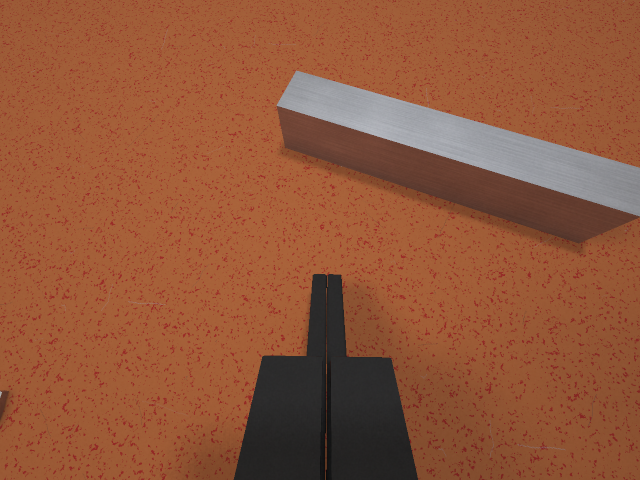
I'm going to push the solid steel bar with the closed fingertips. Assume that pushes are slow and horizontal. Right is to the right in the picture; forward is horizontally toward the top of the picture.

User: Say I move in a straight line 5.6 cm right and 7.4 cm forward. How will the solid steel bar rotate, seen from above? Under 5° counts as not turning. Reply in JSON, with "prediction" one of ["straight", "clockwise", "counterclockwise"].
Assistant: {"prediction": "clockwise"}

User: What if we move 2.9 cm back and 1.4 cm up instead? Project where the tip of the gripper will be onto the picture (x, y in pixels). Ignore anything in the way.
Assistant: (327, 373)
